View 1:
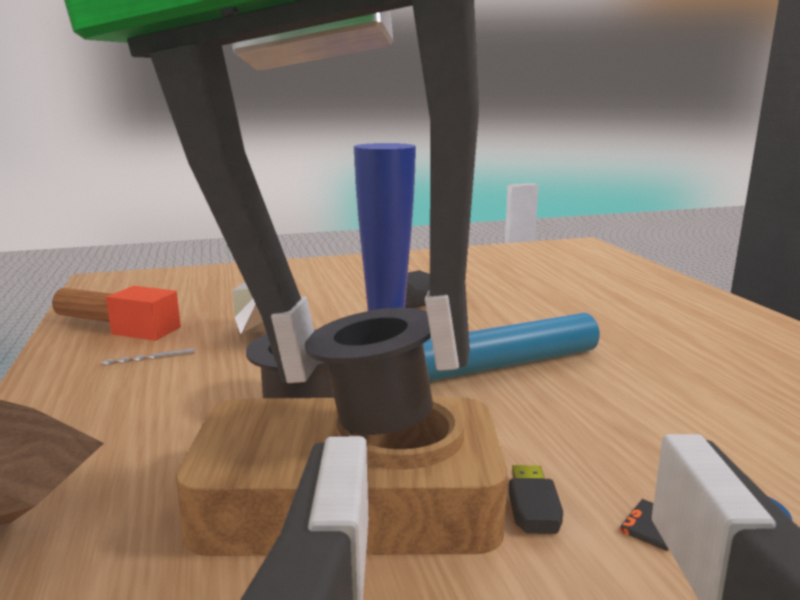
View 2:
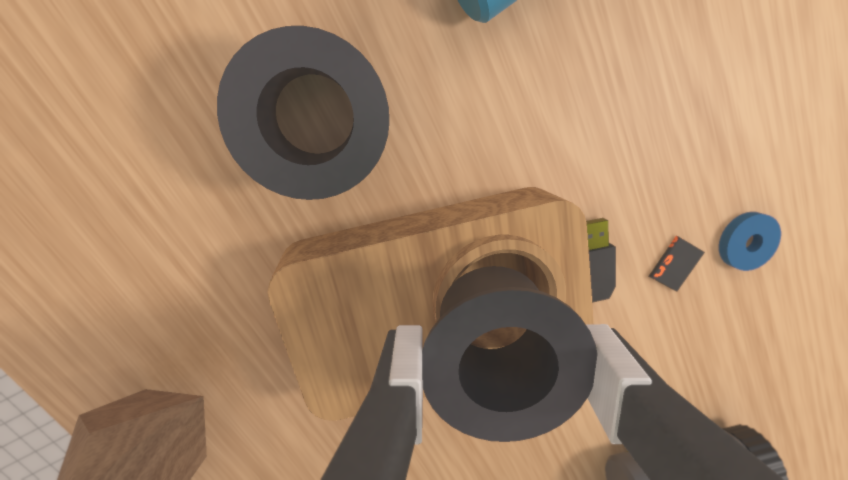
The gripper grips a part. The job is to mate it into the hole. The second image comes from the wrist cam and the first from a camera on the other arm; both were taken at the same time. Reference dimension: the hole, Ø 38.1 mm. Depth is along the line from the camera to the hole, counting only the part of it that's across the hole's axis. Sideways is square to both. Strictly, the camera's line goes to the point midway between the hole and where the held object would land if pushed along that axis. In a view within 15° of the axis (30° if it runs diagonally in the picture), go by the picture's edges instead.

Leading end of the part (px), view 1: (385, 410)
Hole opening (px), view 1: (400, 420)
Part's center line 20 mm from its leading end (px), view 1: (376, 362)
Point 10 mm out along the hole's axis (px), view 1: (400, 397)
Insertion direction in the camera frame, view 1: [0.01, 0.95, 0.32]
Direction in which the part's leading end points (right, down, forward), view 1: [0.17, 0.94, 0.29]
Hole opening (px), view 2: (502, 304)
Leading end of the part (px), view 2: (491, 314)
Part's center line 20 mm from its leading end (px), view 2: (501, 345)
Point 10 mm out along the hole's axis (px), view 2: (511, 317)
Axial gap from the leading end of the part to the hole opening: 4.5 mm
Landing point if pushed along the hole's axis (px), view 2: (488, 308)
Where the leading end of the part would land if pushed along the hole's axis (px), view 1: (386, 421)
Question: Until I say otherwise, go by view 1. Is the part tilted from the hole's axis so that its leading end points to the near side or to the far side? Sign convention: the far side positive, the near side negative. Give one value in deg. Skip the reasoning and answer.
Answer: -1
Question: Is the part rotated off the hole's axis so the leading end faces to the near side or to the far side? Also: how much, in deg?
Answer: 1 degree to the near side
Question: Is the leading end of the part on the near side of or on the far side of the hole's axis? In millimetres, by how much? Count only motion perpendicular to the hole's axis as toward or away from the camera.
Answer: 0.3 mm to the near side
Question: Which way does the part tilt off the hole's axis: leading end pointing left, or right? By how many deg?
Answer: 9 degrees right
